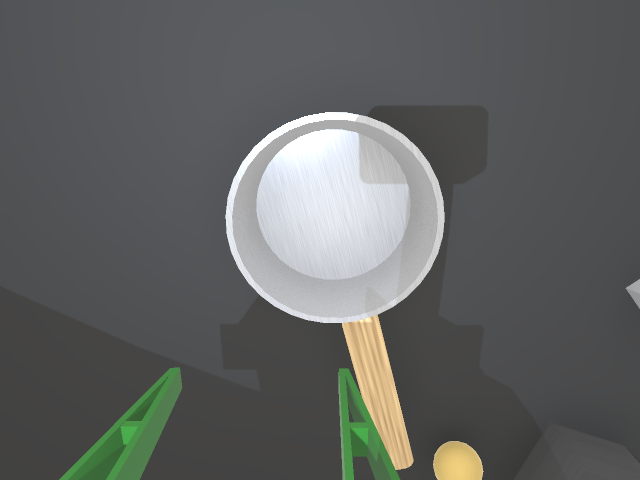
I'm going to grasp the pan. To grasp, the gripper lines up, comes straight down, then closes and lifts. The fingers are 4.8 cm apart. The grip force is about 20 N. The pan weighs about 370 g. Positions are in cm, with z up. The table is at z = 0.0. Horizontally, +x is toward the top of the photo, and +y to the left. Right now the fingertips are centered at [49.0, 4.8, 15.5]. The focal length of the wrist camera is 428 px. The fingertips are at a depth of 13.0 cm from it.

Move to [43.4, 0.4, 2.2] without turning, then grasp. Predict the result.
It swings in the fingers, since they grip too far from its center of mass.
